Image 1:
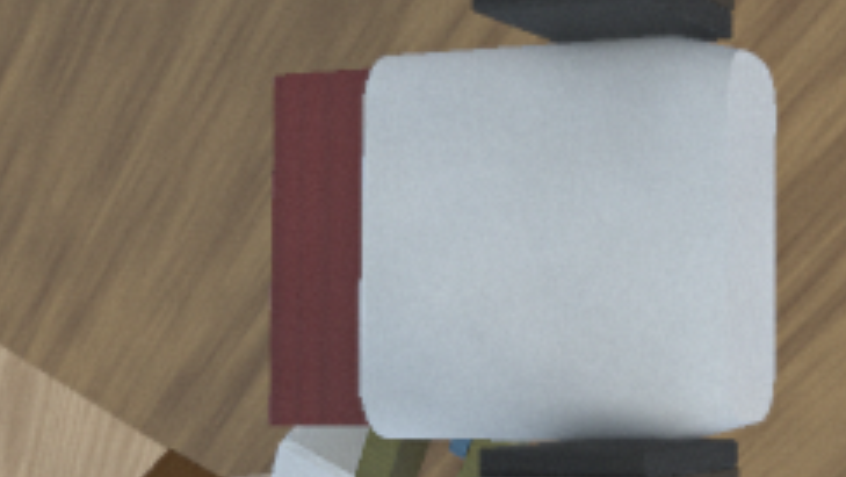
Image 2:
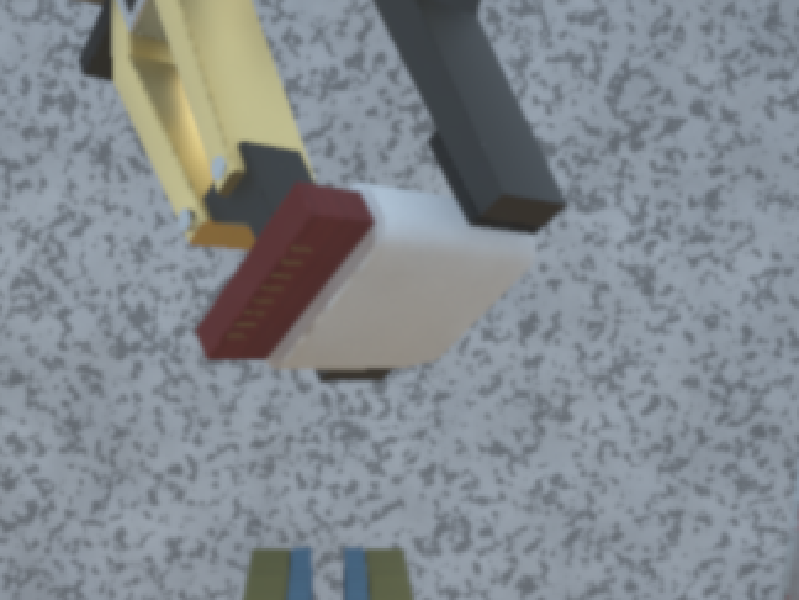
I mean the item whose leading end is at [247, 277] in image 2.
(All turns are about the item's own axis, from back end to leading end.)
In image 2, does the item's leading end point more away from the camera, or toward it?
toward

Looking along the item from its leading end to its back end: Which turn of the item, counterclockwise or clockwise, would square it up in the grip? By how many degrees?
2° clockwise

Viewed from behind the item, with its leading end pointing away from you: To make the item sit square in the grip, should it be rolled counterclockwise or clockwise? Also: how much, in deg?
2° counterclockwise

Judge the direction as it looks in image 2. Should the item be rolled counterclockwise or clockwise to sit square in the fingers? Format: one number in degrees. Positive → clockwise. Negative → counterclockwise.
2
